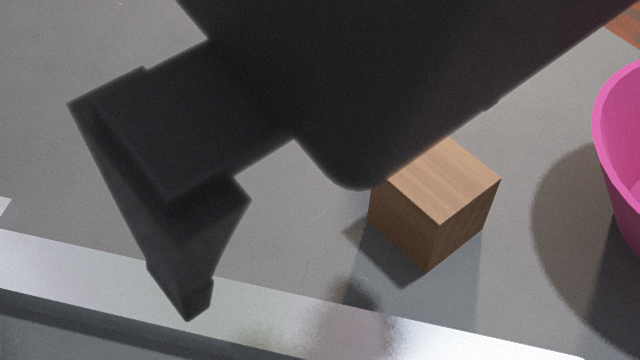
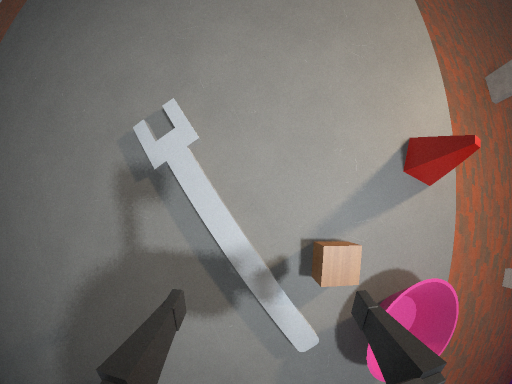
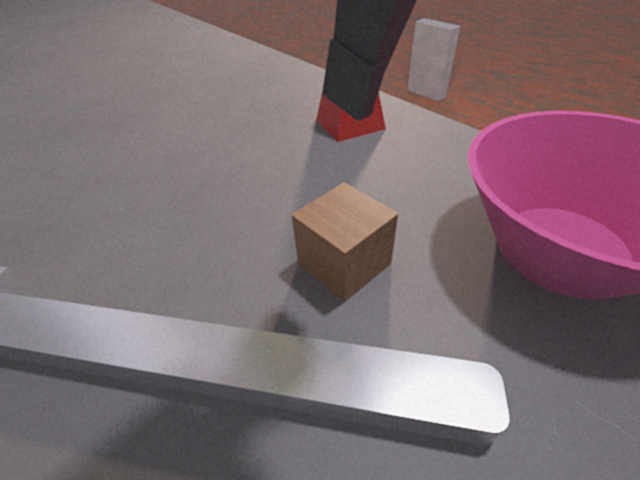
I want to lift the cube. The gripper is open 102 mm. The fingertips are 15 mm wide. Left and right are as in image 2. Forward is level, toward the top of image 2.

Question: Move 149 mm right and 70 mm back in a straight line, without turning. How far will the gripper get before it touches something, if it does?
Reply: All the way
